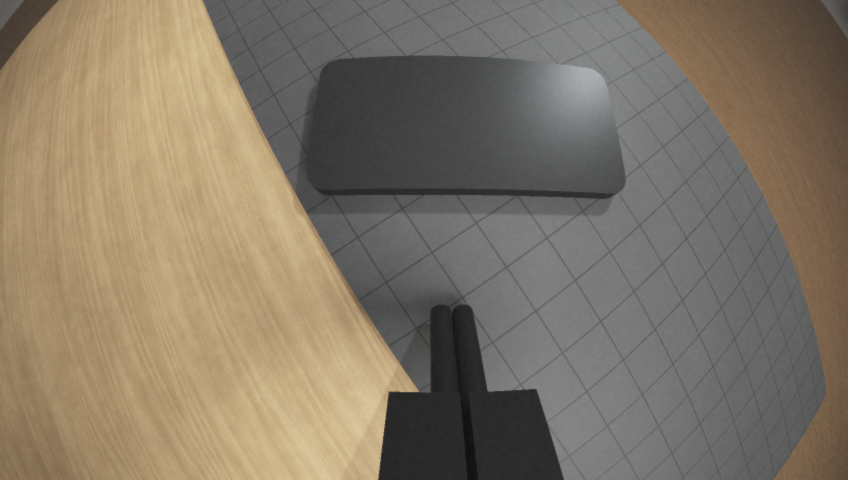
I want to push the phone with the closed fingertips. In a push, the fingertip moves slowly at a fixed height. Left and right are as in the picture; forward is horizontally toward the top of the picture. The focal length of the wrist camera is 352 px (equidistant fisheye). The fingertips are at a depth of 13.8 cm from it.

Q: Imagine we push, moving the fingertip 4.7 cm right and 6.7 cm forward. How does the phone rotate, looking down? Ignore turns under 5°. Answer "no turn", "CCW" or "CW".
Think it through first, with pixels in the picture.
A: The push goes from [451, 316] to [552, 161].
In the picture, it goes mostly up.
The center of mass is at [471, 120].
The push's line passes right of the center of mass.
Pushing up, right of the center of mass, turns it counterclockwise.
Answer: CCW

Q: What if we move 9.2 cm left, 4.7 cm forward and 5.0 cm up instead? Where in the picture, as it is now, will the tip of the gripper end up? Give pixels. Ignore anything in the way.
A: [183, 166]
